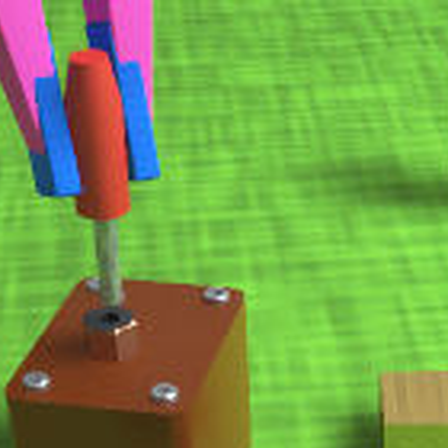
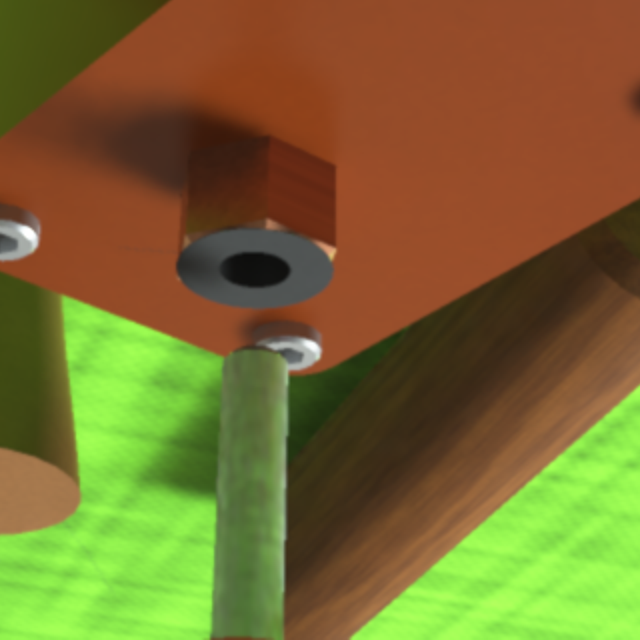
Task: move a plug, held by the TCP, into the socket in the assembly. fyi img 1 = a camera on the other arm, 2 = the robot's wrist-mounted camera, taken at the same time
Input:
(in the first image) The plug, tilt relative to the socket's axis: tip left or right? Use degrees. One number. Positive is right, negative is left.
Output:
-1
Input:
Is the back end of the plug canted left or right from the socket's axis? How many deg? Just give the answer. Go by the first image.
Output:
right, 1 degree
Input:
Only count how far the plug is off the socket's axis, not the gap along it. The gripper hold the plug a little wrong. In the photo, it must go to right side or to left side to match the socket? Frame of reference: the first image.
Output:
Left side
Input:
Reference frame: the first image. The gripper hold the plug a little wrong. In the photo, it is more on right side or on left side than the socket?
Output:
Right side
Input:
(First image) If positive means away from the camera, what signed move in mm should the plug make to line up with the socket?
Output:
+3 mm
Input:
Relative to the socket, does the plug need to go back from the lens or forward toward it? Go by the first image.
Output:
Back from the lens, 3 mm.
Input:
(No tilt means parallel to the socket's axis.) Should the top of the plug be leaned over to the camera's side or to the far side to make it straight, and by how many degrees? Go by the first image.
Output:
To the far side, 2 degrees.
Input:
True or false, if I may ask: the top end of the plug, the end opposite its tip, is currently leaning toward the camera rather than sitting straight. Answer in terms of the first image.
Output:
True
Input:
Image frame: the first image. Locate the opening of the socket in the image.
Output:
[108, 318]
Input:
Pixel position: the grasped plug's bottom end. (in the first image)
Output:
[112, 303]
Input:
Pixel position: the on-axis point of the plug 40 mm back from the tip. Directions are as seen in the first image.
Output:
[90, 76]
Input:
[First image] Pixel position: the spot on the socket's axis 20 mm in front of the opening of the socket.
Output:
[96, 212]
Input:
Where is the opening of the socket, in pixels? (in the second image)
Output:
[254, 269]
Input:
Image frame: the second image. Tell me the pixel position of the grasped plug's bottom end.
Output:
[255, 354]
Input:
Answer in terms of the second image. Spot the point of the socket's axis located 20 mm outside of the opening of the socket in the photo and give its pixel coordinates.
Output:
[243, 598]
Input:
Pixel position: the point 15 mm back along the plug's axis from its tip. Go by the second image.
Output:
[247, 607]
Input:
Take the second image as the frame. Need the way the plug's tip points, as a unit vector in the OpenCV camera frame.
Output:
[0.02, -0.77, 0.64]
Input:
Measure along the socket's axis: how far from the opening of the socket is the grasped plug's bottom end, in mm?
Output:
4 mm
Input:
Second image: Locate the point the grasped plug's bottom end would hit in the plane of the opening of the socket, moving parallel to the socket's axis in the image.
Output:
[257, 292]
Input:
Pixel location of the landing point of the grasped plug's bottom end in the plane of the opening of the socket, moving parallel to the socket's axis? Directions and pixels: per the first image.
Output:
[114, 325]
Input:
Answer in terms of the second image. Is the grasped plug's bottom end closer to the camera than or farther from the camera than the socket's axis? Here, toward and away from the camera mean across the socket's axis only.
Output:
farther
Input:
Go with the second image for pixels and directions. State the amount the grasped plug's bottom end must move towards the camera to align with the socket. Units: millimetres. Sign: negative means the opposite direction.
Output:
3
